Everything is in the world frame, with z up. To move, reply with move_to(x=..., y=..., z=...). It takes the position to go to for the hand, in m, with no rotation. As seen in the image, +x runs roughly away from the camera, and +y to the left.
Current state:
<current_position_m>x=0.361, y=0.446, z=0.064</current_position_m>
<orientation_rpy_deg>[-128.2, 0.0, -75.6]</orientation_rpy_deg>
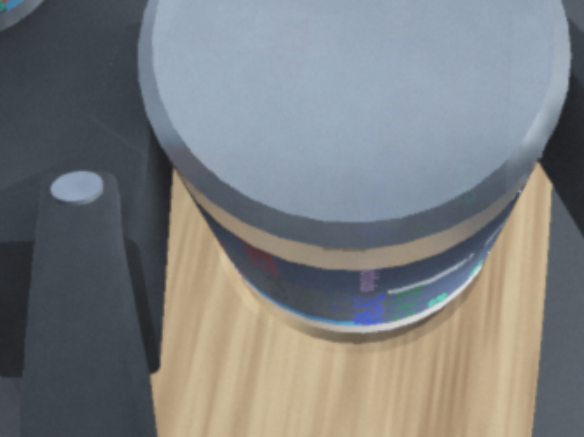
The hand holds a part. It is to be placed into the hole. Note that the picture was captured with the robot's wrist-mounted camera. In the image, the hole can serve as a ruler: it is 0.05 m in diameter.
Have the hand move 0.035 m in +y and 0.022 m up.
move_to(x=0.361, y=0.481, z=0.086)
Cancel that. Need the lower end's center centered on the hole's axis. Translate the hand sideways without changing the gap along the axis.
move_to(x=0.366, y=0.445, z=0.064)
